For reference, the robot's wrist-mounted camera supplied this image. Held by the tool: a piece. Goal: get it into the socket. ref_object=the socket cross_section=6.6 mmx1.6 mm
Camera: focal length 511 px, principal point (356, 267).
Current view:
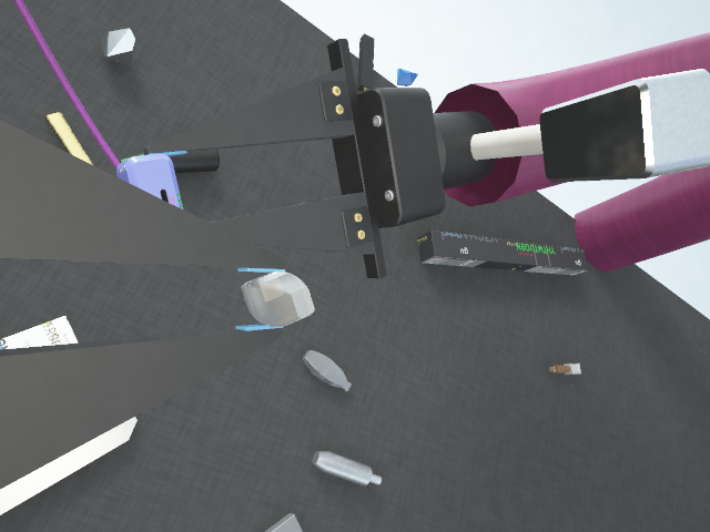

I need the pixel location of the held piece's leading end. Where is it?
(245, 294)

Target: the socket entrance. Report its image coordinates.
(165, 199)

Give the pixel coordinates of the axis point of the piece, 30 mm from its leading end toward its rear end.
(288, 300)

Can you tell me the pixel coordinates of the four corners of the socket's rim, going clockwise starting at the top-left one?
(160, 190), (165, 189), (169, 208), (164, 209)

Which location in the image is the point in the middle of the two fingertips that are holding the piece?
(279, 298)

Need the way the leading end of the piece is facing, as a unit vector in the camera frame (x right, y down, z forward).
[-0.55, 0.00, 0.83]

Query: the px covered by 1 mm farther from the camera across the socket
3.1

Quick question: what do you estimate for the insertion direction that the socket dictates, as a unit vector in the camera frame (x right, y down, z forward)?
[-0.59, -0.03, 0.81]

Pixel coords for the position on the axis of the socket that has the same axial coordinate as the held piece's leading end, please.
(194, 192)

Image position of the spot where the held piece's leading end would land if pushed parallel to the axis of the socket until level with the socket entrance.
(210, 288)

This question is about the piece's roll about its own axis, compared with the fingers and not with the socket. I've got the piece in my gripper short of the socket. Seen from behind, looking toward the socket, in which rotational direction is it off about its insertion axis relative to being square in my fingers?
Counter-clockwise

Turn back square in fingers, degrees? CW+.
+21°

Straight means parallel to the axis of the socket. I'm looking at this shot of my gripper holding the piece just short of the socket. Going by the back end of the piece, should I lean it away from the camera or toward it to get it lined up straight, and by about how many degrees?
Away from the camera, 3°

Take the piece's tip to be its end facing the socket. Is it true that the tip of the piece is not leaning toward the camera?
Yes

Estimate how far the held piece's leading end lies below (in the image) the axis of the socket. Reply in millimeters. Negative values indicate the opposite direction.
30

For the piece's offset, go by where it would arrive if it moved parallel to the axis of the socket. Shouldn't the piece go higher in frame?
Yes

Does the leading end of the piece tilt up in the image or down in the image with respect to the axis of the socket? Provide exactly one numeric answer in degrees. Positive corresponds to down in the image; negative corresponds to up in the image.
2

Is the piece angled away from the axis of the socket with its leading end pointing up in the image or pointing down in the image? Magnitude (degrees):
Down, 2 degrees

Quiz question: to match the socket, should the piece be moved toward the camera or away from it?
Toward it

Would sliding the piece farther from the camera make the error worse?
Yes

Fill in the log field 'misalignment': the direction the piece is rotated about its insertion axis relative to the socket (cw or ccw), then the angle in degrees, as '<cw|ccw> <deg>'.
ccw 6

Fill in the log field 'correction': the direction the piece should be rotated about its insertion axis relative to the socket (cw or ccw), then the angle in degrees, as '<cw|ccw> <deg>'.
cw 6
